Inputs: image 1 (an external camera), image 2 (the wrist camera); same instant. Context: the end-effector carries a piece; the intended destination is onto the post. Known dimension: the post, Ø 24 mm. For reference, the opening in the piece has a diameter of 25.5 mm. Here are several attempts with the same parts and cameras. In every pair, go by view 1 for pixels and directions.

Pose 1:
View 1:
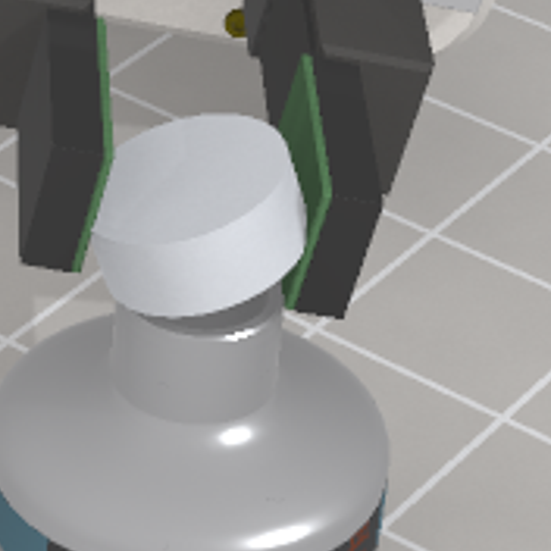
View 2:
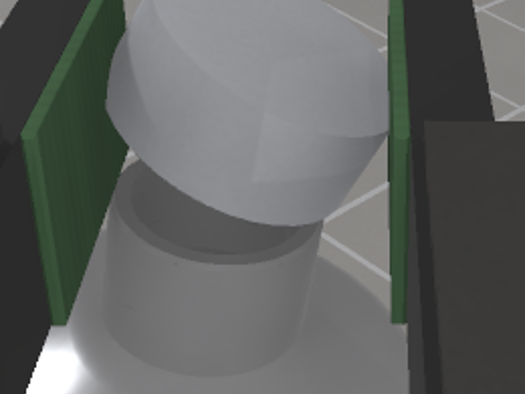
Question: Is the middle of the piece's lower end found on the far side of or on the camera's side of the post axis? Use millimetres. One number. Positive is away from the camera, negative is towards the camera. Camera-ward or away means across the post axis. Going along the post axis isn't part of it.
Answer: -2.1

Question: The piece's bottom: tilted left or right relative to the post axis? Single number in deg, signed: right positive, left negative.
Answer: +19

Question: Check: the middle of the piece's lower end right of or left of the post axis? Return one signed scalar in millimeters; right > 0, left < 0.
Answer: +0.4

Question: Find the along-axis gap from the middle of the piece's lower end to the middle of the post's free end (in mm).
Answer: 8.0 mm

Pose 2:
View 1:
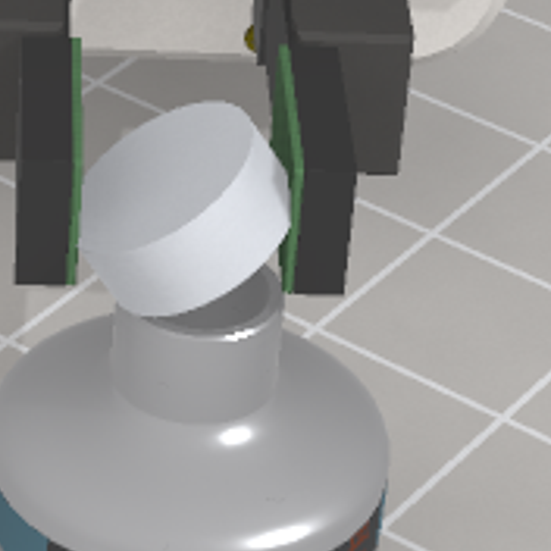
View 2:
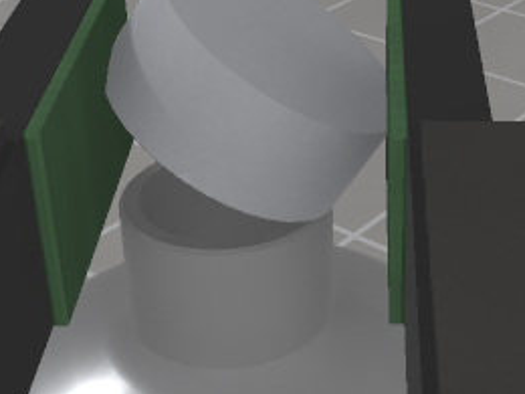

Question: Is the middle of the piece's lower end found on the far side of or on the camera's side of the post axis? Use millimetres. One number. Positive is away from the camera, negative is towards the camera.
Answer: -0.2

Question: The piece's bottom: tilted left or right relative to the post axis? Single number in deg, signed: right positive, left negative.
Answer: +34

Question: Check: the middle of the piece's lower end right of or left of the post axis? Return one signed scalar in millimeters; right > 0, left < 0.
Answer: -0.1

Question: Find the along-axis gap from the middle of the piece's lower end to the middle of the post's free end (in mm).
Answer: 8.3 mm

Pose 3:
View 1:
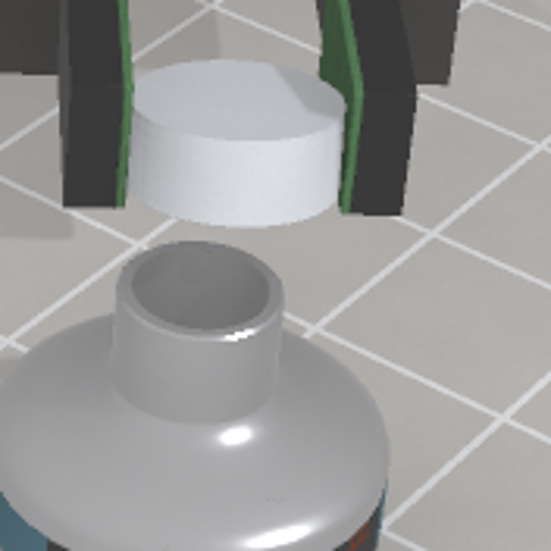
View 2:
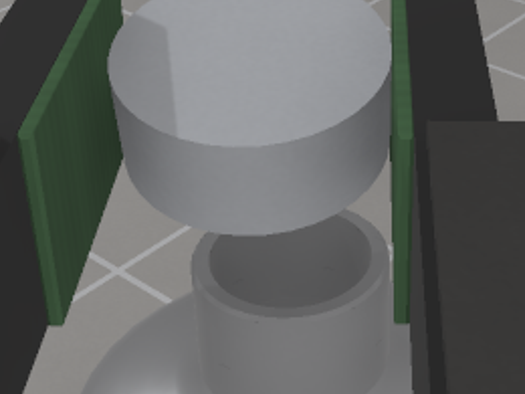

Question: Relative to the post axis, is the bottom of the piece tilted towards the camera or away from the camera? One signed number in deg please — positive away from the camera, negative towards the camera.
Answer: -11

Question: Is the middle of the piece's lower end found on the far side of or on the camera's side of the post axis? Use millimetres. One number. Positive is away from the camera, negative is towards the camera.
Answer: +1.3

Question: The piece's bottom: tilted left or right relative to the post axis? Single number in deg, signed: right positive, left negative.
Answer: +1

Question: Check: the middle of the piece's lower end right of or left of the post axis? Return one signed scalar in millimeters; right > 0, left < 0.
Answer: +2.9

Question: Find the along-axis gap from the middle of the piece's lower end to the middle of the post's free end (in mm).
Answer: 17.1 mm
